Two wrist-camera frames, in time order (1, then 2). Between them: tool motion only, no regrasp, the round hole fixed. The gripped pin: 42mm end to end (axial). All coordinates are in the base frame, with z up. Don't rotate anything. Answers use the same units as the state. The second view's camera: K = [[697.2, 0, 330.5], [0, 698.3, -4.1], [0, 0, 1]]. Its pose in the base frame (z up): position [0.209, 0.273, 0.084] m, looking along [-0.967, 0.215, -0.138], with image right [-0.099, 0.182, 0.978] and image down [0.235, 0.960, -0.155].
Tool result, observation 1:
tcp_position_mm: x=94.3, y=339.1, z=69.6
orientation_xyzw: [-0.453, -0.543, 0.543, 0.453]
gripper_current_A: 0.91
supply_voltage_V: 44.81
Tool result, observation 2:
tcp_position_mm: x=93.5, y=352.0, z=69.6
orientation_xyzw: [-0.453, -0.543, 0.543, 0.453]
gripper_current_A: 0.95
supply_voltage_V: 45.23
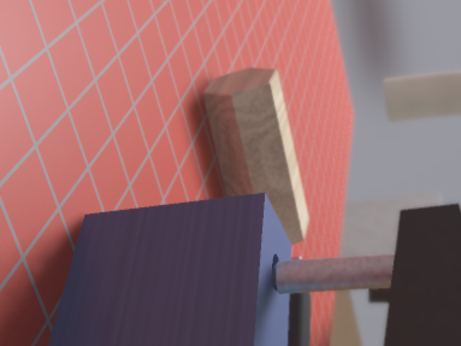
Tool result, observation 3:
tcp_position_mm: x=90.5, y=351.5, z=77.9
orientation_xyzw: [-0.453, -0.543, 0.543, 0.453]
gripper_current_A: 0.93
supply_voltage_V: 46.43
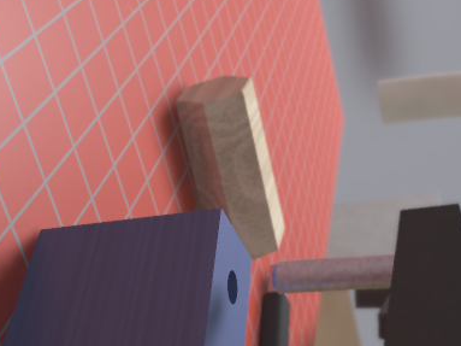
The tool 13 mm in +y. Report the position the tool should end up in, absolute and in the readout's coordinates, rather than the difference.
x=90.5, y=364.5, z=77.9

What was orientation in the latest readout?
[-0.453, -0.543, 0.543, 0.453]

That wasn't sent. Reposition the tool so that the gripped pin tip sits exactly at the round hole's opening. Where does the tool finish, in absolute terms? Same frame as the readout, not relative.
x=90.4, y=352.7, z=69.4
